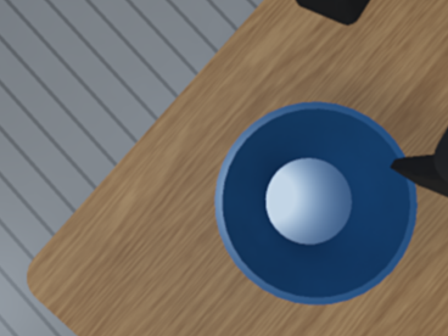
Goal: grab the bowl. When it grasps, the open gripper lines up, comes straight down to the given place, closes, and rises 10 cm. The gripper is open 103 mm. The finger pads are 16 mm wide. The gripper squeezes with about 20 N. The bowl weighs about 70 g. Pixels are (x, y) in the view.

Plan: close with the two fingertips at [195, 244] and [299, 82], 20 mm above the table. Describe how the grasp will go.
It slips out as the fingers close.
